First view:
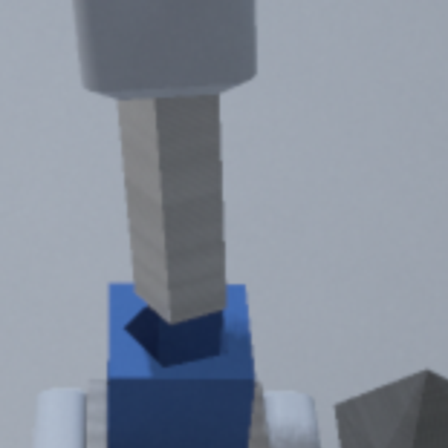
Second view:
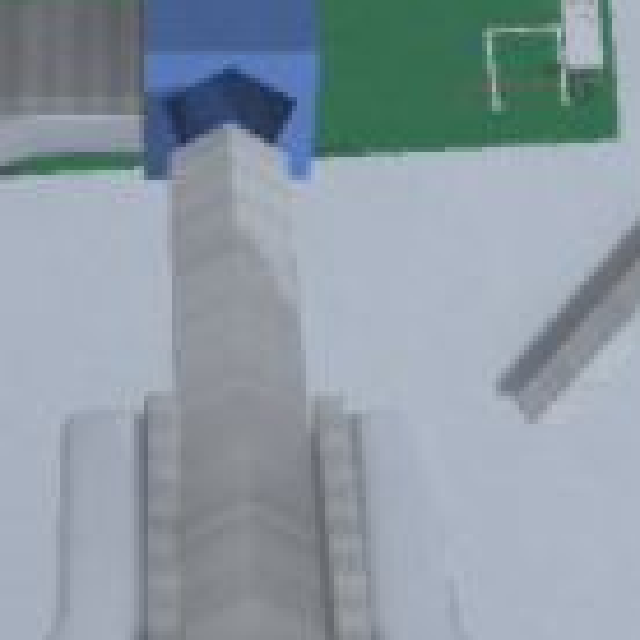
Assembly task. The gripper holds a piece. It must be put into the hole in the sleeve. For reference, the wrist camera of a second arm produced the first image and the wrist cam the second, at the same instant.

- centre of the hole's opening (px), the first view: [179, 329]
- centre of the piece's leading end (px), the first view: [184, 289]
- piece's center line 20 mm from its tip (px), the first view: [174, 122]
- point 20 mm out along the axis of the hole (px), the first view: [189, 168]
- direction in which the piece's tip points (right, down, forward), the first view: [0.09, 0.77, 0.63]
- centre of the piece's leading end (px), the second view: [227, 169]
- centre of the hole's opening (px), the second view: [228, 117]
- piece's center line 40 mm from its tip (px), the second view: [248, 579]
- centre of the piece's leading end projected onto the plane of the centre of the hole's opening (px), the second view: [224, 119]
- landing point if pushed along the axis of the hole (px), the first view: [182, 331]
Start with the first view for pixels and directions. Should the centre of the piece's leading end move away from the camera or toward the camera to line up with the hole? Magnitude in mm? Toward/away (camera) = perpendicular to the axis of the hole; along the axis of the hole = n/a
away, 0.3 mm
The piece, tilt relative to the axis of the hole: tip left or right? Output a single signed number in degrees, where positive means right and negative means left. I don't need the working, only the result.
5
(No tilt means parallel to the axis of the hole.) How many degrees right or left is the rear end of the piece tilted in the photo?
5° left.
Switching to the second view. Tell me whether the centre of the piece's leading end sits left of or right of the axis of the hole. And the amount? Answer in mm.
left, 0.3 mm
